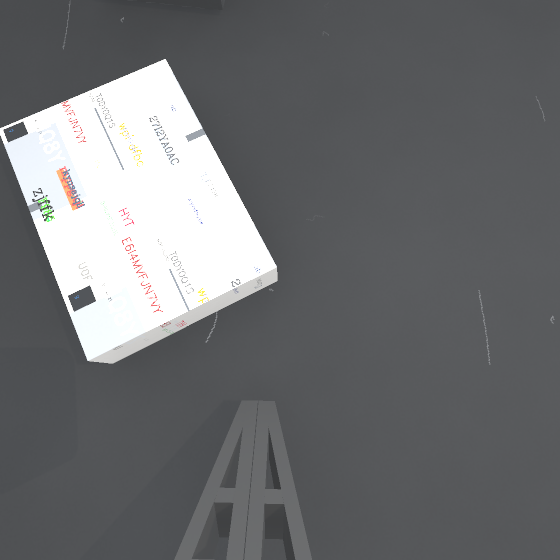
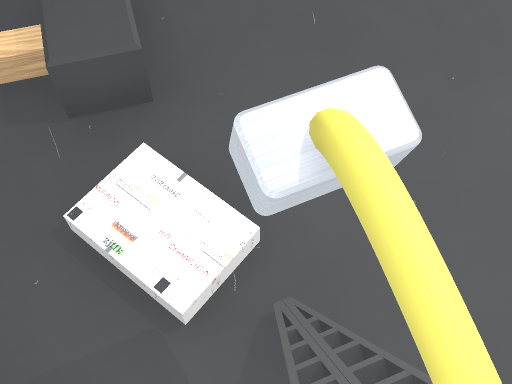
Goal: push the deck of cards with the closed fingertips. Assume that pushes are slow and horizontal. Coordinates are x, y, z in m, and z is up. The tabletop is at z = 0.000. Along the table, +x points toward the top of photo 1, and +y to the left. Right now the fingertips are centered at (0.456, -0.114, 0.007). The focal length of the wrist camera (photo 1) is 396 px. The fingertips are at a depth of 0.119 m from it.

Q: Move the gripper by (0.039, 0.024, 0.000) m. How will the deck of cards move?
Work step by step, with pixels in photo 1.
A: The push goes from (258, 415) to (185, 289).
In photo 1, it goes mostly up.
The center of mass is at (139, 206).
The push's line passes through the center of mass.
Pushing up, through the center of mass, slides it with almost no turn.
Answer: It slides along with almost no turn.
